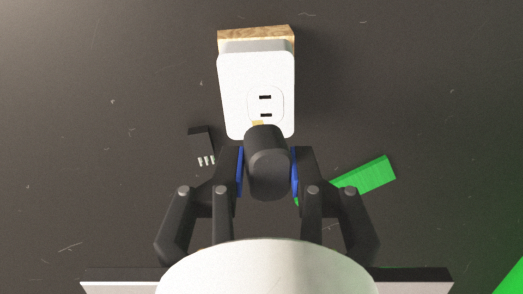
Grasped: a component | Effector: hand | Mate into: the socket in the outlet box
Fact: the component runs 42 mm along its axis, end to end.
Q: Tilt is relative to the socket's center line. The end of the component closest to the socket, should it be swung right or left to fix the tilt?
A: It should be swung right.
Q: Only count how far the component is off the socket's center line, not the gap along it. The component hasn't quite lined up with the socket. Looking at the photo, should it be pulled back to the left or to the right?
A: It should be pulled back to the right.
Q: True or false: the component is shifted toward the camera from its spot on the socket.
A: False
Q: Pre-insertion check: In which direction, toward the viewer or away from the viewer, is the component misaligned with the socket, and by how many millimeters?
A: Away from the viewer, 1.5 mm
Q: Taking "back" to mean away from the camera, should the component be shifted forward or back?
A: forward
